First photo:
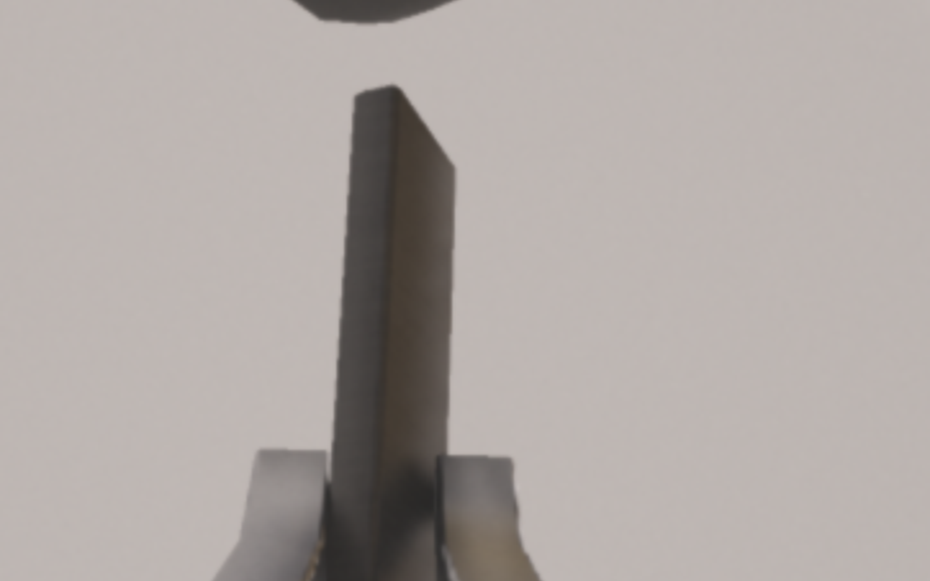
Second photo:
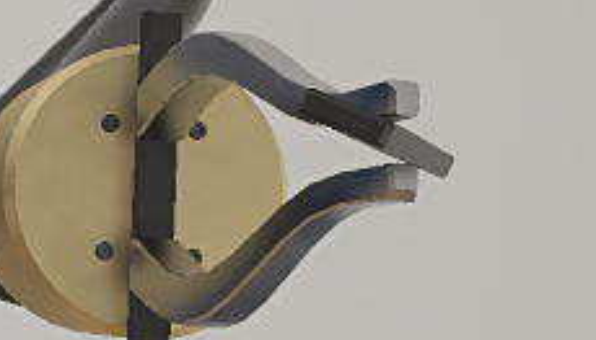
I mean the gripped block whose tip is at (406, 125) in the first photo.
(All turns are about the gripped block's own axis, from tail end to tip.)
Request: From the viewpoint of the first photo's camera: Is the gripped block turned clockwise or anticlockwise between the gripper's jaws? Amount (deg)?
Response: Anticlockwise, 24°

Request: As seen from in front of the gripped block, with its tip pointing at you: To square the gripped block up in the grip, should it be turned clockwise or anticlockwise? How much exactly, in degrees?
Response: Anticlockwise, 24°

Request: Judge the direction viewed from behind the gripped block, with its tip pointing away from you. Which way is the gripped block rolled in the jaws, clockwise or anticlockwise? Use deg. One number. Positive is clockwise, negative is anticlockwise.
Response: -24

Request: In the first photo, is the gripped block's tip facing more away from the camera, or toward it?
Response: Away

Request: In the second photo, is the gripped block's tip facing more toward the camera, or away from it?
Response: Toward
